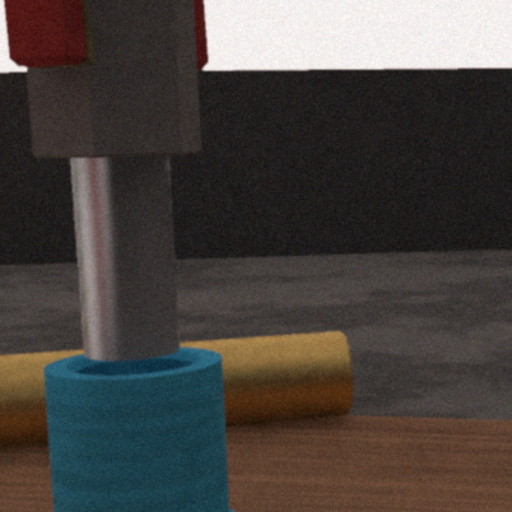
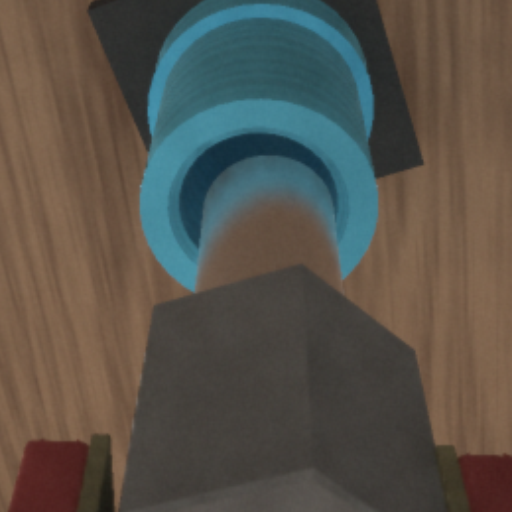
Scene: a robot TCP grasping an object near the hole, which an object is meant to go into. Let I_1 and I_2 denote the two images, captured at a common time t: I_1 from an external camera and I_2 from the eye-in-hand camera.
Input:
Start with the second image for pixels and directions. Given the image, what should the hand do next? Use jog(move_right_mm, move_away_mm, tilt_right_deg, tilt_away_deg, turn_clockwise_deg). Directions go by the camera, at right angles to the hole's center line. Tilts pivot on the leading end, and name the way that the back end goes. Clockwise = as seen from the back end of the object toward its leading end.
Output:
jog(-1.3, 0.6, 0, 0, 0)
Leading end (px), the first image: [132, 351]
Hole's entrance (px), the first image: [134, 362]
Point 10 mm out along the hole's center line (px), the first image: [131, 306]
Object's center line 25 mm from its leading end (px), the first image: [123, 210]
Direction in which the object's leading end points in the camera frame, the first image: [0.02, 0.99, 0.14]
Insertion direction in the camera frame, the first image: [0.02, 0.99, 0.14]
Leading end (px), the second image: [268, 214]
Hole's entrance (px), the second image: [257, 210]
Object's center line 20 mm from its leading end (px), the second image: [268, 302]
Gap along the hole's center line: 2.1 mm
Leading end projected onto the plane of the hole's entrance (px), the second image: [268, 206]
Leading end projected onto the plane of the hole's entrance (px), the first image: [133, 363]
